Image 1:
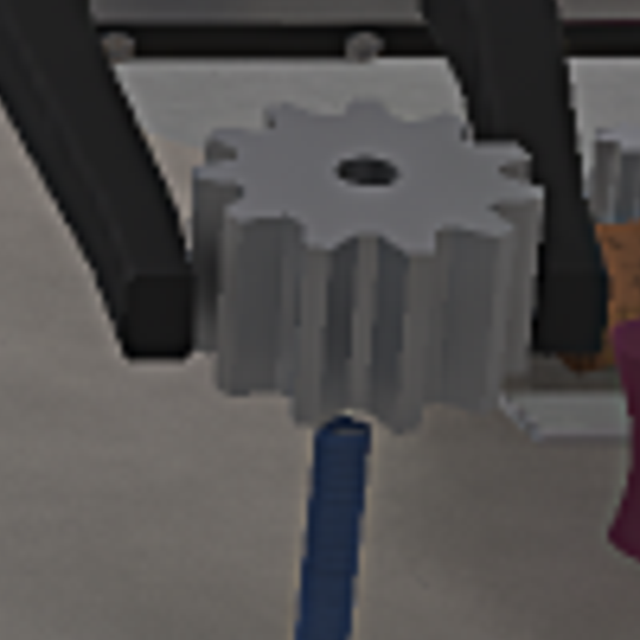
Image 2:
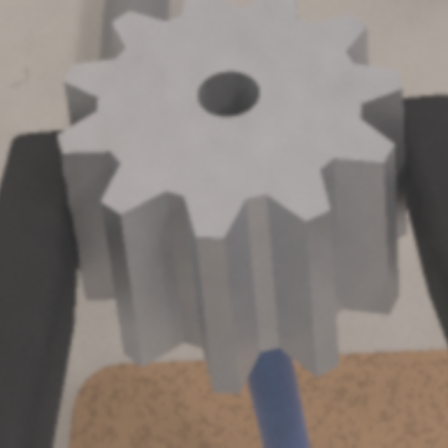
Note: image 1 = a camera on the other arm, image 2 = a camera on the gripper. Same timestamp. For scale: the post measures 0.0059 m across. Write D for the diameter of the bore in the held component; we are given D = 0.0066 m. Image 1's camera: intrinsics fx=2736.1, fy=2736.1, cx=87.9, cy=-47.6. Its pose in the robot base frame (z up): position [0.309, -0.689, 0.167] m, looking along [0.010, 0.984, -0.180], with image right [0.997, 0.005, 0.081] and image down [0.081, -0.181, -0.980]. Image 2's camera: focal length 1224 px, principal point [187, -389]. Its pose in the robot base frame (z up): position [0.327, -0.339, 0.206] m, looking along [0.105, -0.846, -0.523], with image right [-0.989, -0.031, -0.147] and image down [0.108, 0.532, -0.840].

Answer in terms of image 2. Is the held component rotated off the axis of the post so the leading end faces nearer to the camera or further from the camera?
Nearer
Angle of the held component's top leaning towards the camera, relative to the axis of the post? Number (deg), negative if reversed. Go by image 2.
-10
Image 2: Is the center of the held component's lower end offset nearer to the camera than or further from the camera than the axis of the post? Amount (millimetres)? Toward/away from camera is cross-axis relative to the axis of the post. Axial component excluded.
1 mm further
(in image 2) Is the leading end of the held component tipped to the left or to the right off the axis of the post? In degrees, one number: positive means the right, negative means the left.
-5
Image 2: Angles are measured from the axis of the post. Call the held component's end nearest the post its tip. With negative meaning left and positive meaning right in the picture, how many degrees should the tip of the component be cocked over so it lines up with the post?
5°
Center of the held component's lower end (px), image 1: [355, 343]
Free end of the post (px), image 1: [344, 426]
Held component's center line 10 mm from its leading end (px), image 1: [361, 258]
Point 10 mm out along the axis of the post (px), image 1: [353, 335]
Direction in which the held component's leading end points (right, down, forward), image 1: [-0.03, 0.93, 0.37]
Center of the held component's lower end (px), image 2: [242, 238]
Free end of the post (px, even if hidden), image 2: [254, 298]
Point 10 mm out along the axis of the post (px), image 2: [243, 247]
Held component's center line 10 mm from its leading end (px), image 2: [235, 167]
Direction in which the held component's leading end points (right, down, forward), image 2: [0.09, 0.93, 0.35]
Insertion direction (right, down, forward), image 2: [0.15, 0.84, 0.52]
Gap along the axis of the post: 10 mm
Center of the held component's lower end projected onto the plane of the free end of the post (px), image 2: [252, 286]
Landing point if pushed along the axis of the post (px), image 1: [346, 430]
